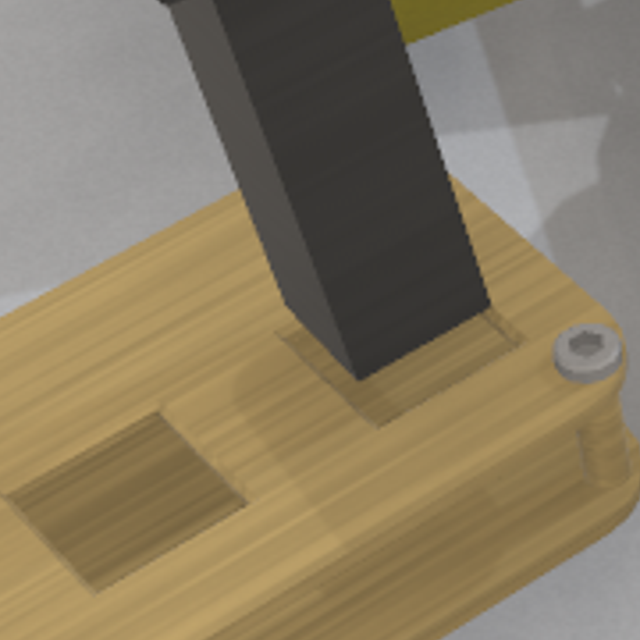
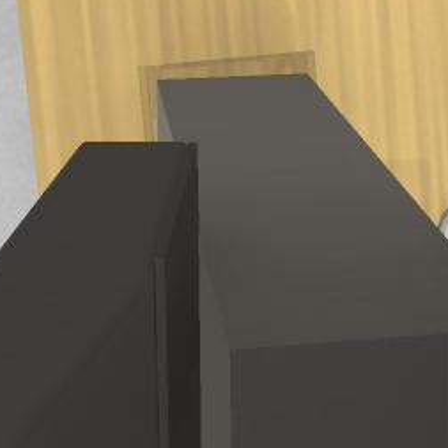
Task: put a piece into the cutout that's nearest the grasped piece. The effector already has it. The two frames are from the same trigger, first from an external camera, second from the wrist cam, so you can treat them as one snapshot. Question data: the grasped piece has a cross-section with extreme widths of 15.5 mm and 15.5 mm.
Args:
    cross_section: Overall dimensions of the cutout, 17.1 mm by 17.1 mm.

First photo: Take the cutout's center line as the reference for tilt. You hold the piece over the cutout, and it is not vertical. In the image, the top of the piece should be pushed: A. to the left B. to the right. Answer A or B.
B

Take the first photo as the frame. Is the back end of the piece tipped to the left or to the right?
left

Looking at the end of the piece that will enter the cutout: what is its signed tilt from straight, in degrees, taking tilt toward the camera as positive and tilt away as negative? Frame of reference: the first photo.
3.8°

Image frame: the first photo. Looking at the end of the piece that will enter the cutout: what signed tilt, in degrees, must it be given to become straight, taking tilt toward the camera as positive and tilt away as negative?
-3.8°

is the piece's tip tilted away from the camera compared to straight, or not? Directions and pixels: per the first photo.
no

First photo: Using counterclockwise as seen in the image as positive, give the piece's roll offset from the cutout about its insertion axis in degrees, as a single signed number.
-4.4
